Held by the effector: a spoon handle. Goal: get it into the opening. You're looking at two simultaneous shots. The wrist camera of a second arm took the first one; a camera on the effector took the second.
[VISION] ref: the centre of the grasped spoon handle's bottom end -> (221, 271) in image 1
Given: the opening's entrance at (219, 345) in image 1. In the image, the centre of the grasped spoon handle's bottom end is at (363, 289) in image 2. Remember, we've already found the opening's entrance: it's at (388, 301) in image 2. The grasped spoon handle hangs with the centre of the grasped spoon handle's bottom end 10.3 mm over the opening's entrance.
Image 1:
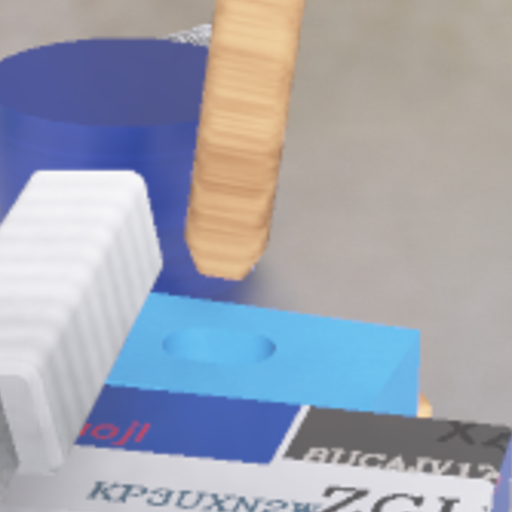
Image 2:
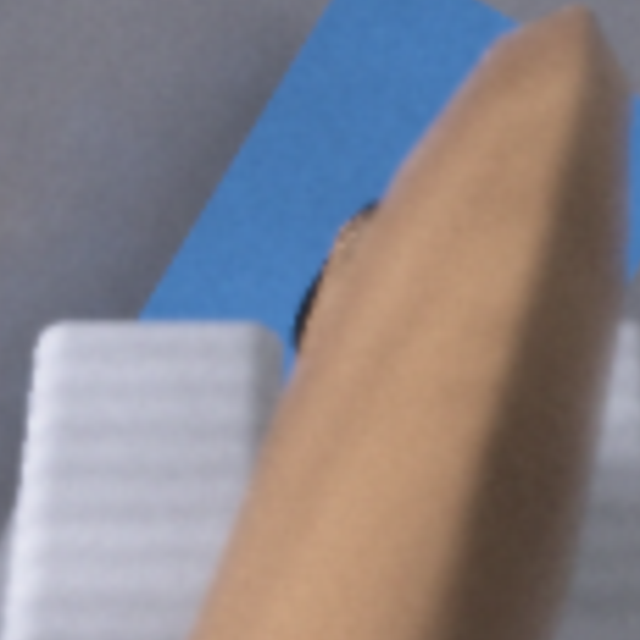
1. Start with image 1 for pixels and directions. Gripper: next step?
Tilt the spoon handle's back end 7 degrees to the left and 4 degrees away from the viewer, pivoting on its leading end. Roll it 12 degrees clockwise, as seen from its back end. Shift the spoon handle 2.2 mm away from the viewer. Then slide it straight in.
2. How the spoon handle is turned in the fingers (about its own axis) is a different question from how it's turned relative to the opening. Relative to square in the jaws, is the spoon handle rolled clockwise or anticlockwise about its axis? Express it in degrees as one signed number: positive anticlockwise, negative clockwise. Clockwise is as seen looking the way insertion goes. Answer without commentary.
-19
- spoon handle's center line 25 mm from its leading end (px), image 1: (251, 66)
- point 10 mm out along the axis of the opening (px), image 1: (218, 266)
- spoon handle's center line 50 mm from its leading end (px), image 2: (359, 357)
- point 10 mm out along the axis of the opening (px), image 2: (405, 290)
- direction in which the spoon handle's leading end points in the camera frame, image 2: [0.01, -0.09, 1.00]
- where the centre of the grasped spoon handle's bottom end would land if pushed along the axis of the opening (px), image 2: (348, 300)
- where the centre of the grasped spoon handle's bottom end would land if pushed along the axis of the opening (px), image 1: (222, 354)
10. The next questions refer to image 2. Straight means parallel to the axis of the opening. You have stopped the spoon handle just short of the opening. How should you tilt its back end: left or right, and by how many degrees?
Right, 5°
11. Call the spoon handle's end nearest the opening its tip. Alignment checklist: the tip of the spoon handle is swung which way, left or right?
right
